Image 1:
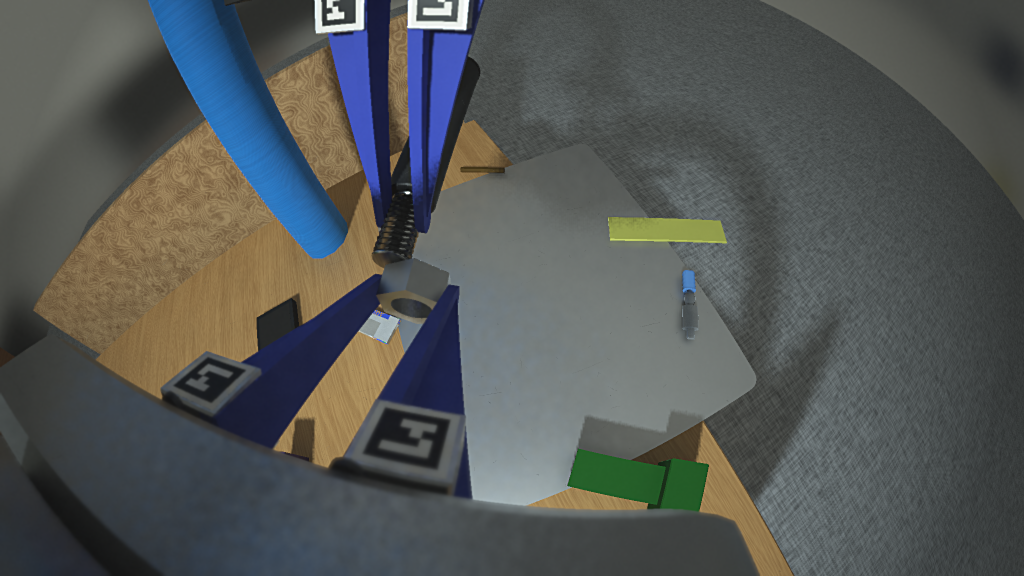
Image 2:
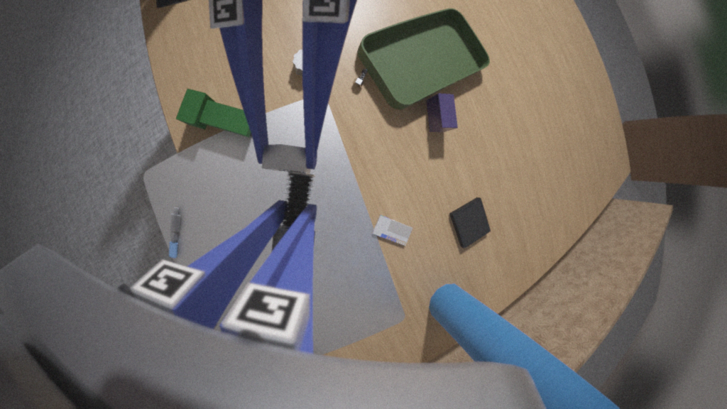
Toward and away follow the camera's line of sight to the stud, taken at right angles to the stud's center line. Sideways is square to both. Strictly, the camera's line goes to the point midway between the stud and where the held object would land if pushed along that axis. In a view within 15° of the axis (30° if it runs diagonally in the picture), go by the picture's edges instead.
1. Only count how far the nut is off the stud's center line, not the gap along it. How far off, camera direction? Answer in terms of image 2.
10 mm too far from the camera.
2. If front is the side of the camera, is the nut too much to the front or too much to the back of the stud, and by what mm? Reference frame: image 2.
Too much to the back, 10 mm.
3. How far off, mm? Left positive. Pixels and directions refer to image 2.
9 mm
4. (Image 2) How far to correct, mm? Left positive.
-9 mm
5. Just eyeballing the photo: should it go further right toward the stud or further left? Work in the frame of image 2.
It should go further right.
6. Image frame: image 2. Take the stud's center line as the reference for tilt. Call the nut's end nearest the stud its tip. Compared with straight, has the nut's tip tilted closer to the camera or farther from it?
Farther from the camera.
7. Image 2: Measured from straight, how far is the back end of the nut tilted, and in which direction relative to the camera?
4°, toward the camera
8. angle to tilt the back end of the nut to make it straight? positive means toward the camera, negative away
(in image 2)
-4°
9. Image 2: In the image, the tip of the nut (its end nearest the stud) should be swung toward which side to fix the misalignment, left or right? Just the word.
left
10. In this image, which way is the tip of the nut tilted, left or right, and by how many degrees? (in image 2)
Right, 2 degrees
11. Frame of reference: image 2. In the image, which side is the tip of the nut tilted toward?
Right
